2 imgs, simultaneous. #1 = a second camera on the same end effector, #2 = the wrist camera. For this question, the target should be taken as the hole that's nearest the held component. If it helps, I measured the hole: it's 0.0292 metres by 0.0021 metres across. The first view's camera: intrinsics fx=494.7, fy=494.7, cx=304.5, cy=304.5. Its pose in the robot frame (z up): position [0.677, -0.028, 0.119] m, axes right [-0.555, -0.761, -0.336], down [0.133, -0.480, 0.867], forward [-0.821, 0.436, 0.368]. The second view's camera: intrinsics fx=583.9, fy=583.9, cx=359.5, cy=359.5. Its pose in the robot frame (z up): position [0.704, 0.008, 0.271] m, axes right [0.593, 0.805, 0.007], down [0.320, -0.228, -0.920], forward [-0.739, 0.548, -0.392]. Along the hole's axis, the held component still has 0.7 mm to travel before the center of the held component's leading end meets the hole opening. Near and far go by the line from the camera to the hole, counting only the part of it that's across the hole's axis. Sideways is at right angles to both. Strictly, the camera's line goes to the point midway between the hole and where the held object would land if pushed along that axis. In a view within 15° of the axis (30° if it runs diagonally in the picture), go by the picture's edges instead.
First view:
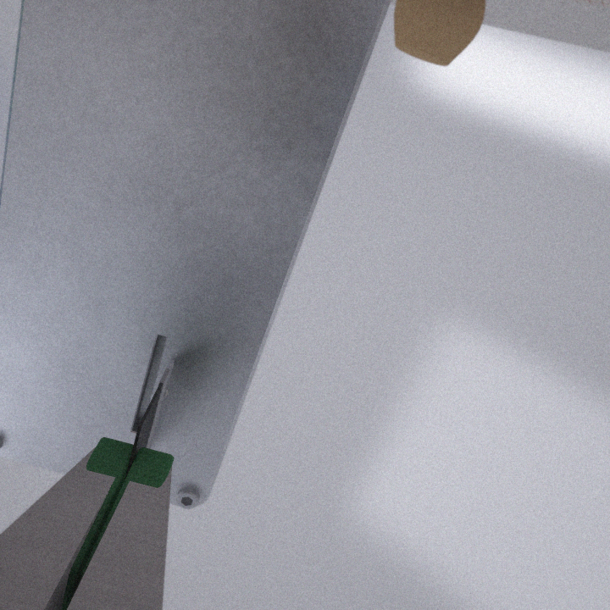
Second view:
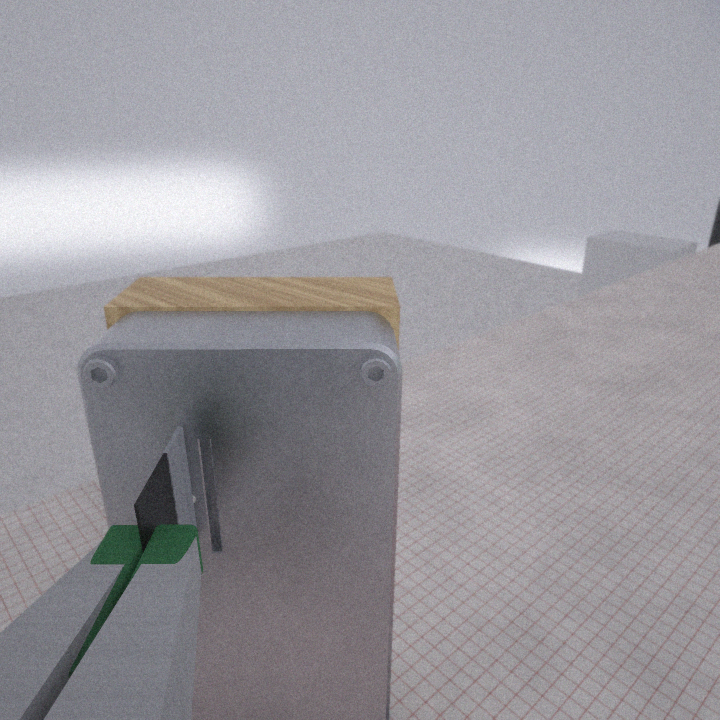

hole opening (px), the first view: [148, 386]
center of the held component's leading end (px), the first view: [159, 406]
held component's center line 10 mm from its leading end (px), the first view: [148, 432]
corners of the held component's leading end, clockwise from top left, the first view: [170, 360], [174, 361], [150, 449], [146, 448]
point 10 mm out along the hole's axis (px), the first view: [134, 410]
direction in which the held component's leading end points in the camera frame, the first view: [0.00, -0.39, 0.92]
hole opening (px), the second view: [210, 498]
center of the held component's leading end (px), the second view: [188, 484]
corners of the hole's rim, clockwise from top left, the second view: [199, 440], [209, 440], [221, 552], [212, 552]
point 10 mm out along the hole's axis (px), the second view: [200, 529]
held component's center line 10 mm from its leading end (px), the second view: [174, 514]
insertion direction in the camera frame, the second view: [-0.02, -0.39, 0.92]
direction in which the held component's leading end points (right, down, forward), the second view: [0.00, -0.39, 0.92]
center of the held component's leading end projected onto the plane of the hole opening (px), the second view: [189, 482]
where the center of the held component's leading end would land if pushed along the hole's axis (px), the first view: [160, 405]
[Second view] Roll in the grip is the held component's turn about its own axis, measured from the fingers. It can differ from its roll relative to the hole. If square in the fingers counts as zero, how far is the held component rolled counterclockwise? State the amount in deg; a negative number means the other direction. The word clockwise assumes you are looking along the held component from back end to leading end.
0.0
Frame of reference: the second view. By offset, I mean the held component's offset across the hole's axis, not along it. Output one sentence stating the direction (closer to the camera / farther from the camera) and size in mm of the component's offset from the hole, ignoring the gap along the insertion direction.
The component is 2 mm closer to the camera.
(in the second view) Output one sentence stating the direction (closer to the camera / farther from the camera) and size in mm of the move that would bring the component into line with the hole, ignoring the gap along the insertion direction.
Move it 2 mm farther from the camera.
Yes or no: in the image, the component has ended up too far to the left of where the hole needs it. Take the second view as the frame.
Yes
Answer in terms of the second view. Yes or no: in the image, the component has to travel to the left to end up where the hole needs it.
No
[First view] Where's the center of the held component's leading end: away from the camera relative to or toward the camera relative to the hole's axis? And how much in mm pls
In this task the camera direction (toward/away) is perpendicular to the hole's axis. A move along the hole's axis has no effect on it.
away, 3 mm
